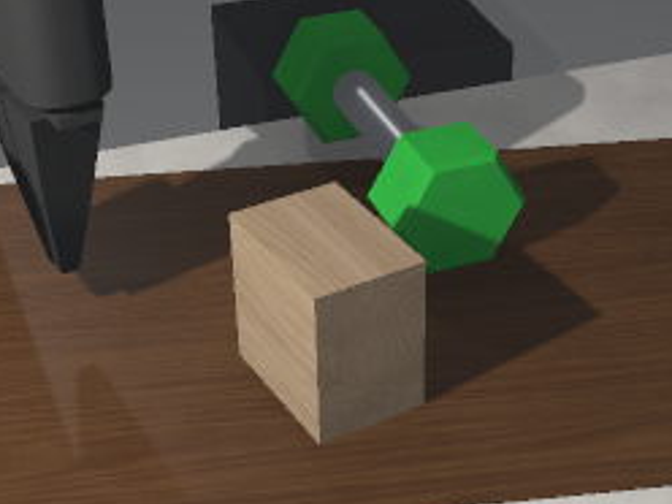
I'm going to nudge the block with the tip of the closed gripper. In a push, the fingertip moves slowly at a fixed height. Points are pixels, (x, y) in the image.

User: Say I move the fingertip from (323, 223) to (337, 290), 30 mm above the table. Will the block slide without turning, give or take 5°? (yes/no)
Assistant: no
